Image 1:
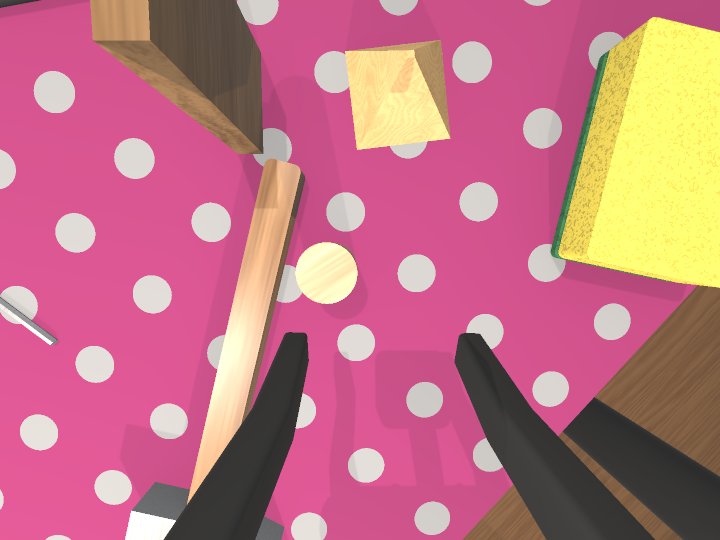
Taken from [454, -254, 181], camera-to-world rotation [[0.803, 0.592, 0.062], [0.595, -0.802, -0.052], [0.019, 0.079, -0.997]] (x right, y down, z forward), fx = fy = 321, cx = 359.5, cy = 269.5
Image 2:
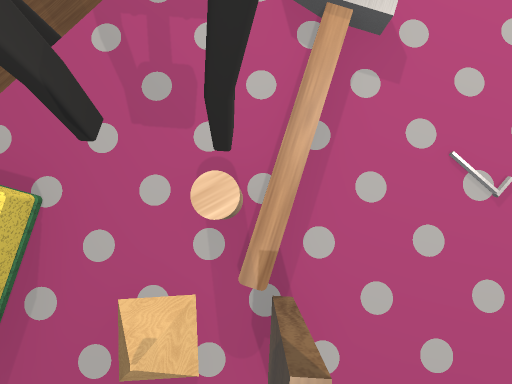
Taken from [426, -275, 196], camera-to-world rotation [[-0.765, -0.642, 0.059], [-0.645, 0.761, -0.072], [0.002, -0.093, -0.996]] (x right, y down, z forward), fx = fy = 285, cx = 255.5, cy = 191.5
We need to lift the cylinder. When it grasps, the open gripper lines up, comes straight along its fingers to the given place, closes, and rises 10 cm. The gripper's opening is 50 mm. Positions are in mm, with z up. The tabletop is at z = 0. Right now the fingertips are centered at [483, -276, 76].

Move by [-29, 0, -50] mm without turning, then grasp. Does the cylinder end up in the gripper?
Yes

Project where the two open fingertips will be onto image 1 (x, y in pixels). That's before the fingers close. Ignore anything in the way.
[273, 281] and [376, 282]

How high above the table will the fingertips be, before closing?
26 mm

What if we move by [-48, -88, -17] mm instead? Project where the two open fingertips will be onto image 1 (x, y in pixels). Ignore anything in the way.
[85, 440] and [213, 440]

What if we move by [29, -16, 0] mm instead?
[349, 434] and [494, 433]

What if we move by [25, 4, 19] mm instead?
[378, 409] and [554, 409]

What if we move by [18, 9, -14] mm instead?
[367, 345] and [497, 346]

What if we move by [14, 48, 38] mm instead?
[469, 266] and [700, 268]

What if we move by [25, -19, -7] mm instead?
[335, 422] and [471, 422]

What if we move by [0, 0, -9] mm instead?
[311, 340] and [448, 341]

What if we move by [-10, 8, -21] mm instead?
[307, 301] and [433, 302]
